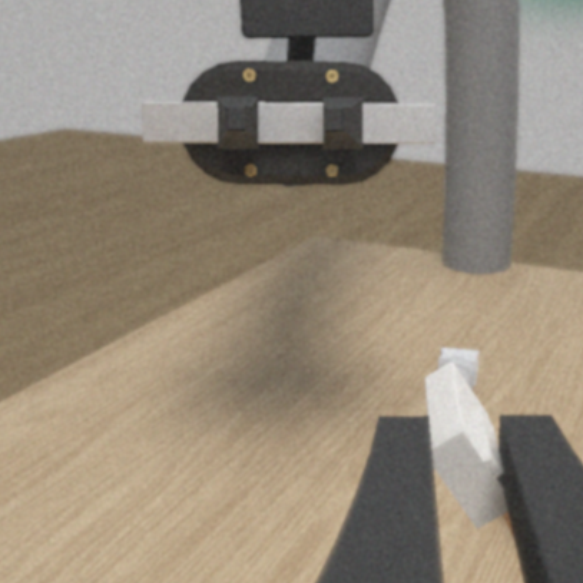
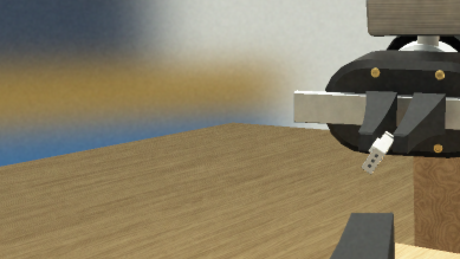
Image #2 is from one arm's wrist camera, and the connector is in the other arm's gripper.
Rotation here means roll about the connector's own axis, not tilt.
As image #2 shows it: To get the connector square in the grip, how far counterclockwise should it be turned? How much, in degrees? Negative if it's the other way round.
32
